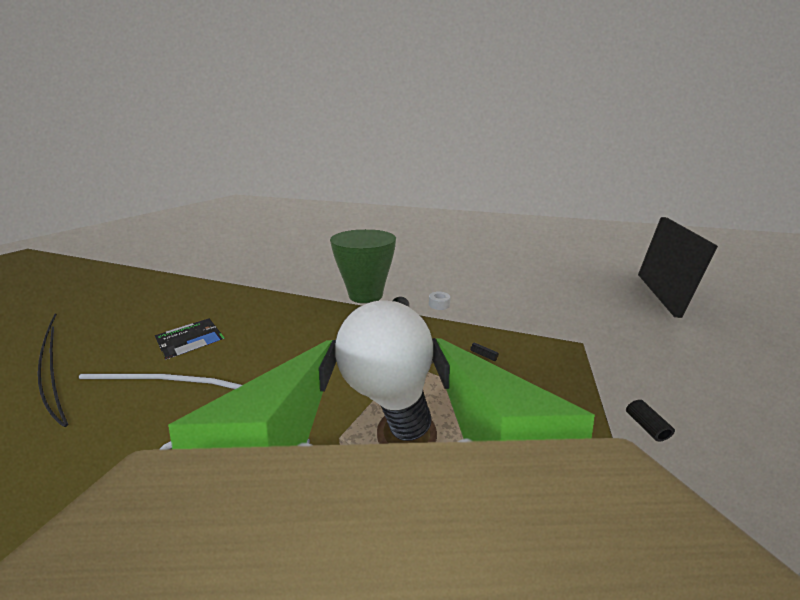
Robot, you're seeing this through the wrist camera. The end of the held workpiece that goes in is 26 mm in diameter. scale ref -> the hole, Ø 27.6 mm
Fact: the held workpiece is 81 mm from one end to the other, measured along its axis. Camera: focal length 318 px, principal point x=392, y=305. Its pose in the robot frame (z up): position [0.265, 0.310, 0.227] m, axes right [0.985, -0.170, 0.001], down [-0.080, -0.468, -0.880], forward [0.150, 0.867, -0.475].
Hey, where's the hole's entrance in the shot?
x=406, y=430

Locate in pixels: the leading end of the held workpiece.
x=411, y=423

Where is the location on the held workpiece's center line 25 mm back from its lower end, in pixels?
x=400, y=392

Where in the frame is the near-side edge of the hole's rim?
x=405, y=451

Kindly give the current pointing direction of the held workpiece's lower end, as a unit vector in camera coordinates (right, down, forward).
[0.27, 0.84, 0.46]

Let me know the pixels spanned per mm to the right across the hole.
1.7

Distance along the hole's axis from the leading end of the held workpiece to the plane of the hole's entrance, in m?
0.0033 m

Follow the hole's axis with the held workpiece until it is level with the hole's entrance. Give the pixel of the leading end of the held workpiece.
x=410, y=427

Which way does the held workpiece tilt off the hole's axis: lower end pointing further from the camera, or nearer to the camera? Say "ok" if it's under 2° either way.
ok

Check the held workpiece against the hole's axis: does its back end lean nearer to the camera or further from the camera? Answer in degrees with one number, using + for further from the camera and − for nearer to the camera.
-1.5

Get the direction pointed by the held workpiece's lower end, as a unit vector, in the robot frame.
[0.27, -0.04, -0.96]

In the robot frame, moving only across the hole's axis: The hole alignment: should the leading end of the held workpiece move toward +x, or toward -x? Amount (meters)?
0.0030 m -x

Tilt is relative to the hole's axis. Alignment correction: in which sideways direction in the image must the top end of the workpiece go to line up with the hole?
Right

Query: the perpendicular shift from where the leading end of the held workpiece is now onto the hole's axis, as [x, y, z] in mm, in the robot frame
[-3.0, -2.2, 0.0]

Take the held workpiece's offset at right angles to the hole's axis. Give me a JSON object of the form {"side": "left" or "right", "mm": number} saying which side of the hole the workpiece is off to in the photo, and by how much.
{"side": "right", "mm": 2.4}

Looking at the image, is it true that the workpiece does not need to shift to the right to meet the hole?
Yes

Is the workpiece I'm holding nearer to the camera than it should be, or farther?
It's farther than it should be.

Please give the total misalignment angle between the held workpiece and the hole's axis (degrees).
15.7
